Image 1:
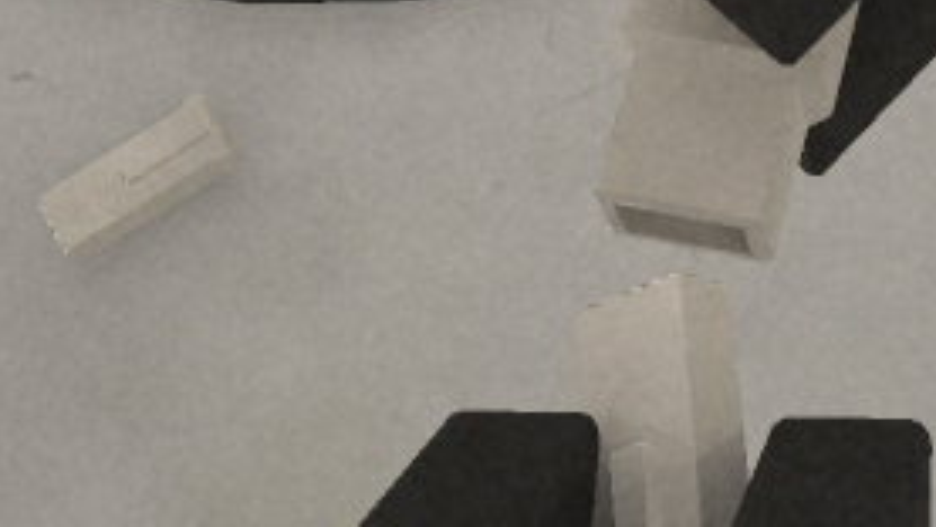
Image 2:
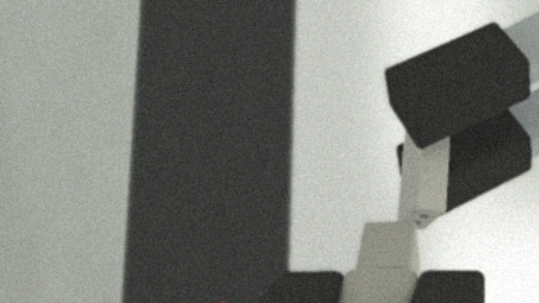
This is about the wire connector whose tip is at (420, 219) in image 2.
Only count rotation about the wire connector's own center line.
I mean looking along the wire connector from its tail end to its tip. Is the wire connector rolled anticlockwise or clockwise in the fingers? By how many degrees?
31 deg anticlockwise

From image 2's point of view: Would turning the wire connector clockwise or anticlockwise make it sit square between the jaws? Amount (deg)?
31 deg anticlockwise

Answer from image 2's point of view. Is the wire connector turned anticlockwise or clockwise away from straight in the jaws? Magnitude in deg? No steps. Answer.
31 deg clockwise

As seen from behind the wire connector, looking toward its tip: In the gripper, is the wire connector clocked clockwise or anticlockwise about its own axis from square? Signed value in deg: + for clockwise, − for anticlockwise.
-31
